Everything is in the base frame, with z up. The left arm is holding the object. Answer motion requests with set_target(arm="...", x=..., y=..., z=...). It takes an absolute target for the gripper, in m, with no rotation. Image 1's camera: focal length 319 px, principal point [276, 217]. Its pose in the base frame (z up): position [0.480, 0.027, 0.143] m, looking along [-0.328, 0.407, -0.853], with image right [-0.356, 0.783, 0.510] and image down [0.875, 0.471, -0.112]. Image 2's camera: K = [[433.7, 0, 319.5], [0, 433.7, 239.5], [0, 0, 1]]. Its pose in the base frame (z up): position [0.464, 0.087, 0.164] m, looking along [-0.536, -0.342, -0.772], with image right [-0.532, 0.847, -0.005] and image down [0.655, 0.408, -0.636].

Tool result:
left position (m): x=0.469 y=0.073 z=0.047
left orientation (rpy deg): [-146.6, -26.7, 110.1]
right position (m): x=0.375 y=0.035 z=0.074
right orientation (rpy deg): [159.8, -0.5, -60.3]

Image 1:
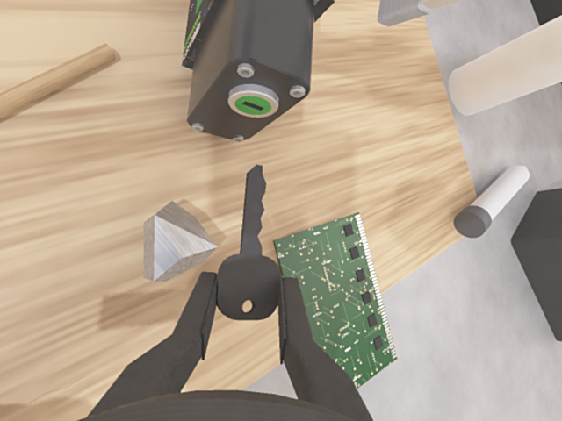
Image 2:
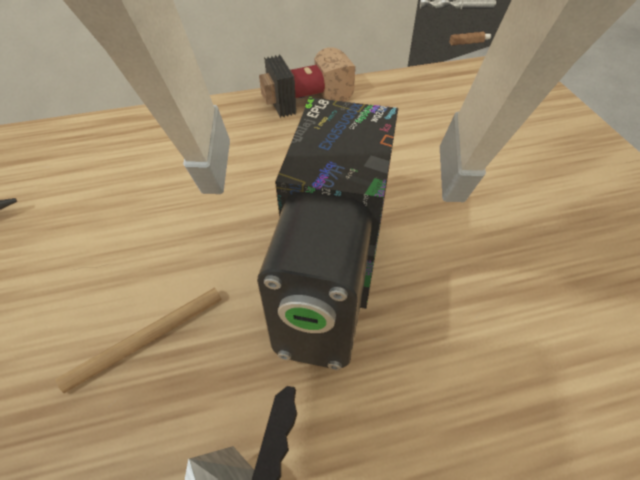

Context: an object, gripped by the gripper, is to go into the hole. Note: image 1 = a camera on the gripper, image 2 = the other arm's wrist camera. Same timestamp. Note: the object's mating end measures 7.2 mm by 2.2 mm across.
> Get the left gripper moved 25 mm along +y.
set_target(arm="left", x=0.469, y=0.098, z=0.047)

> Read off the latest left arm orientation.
[-146.6, -26.7, 110.1]
